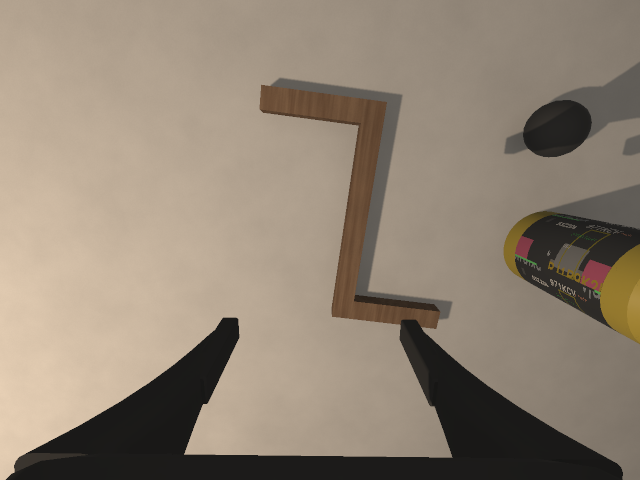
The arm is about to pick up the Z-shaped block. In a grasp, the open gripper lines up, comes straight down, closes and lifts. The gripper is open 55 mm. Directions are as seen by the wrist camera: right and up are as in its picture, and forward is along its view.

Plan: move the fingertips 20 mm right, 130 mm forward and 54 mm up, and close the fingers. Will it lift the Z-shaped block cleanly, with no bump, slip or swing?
Yes.

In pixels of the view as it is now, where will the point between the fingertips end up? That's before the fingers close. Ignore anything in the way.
[345, 210]

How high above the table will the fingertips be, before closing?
4 mm
